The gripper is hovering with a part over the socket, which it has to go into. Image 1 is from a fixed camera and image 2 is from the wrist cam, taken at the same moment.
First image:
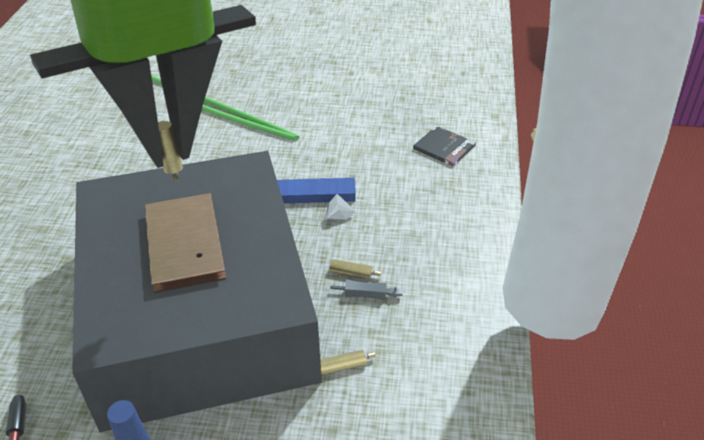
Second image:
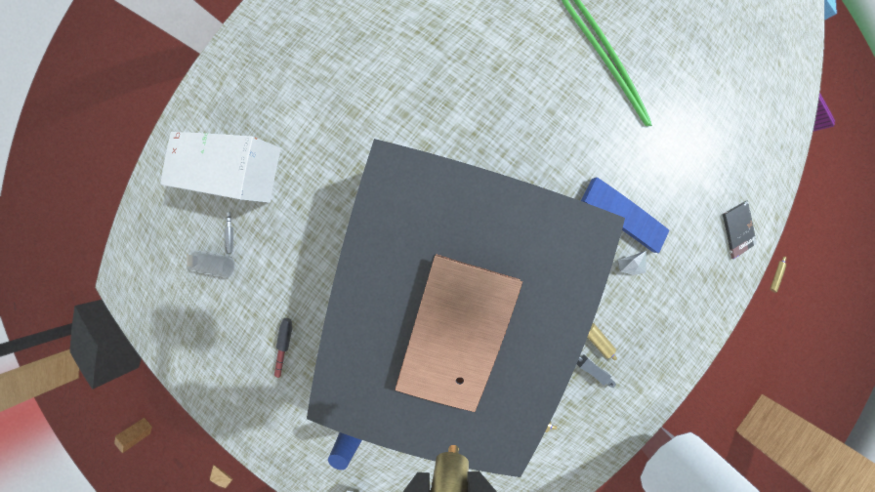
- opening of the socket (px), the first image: [199, 255]
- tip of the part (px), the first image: [175, 177]
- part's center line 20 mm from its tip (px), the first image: [168, 153]
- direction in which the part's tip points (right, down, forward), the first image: [0.04, 0.70, 0.72]
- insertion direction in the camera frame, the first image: [0.01, 0.73, 0.68]
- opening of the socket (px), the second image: [459, 380]
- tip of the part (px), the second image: [453, 448]
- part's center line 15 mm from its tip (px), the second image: [450, 475]
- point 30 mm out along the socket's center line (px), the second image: [460, 408]
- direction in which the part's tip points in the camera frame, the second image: [0.09, -0.08, 0.99]
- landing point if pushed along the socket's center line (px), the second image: [454, 374]
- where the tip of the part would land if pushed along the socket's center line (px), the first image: [192, 253]

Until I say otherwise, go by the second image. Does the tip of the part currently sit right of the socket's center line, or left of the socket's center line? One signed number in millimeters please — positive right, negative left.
-2.9

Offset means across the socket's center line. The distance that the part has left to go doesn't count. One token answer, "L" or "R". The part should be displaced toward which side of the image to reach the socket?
R

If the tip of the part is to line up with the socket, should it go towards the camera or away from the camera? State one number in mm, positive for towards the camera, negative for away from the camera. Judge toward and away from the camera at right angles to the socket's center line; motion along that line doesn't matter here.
-4.1

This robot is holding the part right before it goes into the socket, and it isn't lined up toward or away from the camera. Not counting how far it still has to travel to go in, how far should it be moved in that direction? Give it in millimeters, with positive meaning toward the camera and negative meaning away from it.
-4.1 mm
